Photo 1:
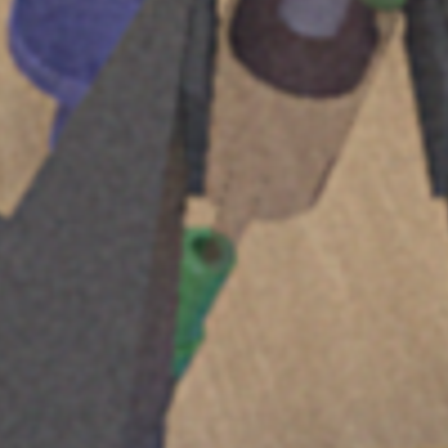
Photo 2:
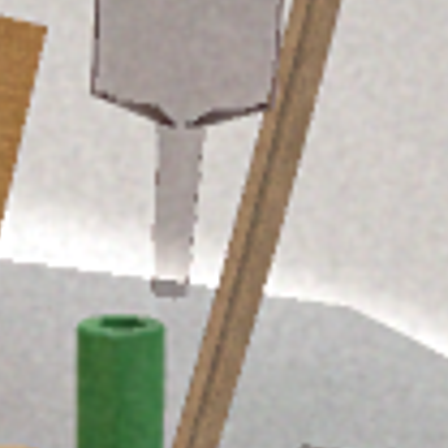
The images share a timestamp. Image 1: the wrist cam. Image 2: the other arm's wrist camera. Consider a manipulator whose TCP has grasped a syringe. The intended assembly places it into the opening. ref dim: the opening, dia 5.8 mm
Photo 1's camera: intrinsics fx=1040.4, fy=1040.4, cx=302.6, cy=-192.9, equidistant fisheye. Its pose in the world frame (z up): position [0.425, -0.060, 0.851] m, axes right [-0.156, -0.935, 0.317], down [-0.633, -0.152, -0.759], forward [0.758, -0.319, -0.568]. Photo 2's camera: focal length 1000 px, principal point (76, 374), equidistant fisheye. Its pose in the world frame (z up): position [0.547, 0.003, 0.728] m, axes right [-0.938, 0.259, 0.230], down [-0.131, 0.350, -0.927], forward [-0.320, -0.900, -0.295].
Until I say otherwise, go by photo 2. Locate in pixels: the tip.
(169, 293)

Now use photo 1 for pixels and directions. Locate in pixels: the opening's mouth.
(207, 248)

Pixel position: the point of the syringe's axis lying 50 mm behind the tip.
(304, 29)

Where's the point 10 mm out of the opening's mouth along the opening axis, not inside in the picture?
(226, 210)

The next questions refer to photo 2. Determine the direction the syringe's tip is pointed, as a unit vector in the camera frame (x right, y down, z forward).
[-0.05, 0.94, 0.35]

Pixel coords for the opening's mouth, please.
(121, 323)

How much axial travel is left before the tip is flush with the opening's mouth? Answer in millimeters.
3.6 mm

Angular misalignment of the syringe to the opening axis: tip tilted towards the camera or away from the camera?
Away

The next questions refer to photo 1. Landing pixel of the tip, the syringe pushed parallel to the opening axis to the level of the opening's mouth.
(208, 275)

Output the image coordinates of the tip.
(215, 261)

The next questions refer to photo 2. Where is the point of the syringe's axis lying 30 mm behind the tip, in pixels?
(186, 44)

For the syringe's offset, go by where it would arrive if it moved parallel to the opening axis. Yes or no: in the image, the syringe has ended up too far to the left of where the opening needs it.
No

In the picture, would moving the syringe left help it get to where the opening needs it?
Yes

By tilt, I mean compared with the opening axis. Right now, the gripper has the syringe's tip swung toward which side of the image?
Left

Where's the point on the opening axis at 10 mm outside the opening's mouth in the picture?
(122, 241)

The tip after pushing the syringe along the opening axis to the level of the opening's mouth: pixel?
(168, 322)

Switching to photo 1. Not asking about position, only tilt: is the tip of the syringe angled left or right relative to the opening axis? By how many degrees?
Right, 4°

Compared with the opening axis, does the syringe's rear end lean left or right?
Left
